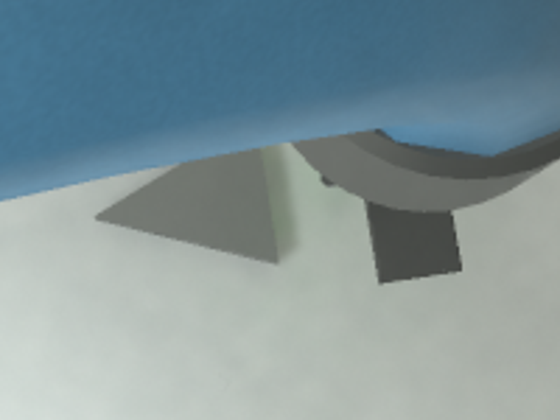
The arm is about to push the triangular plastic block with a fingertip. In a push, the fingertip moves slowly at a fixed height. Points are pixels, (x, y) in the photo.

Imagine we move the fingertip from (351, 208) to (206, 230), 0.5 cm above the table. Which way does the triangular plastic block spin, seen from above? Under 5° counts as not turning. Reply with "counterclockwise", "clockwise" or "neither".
clockwise

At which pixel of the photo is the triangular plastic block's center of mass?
(209, 200)
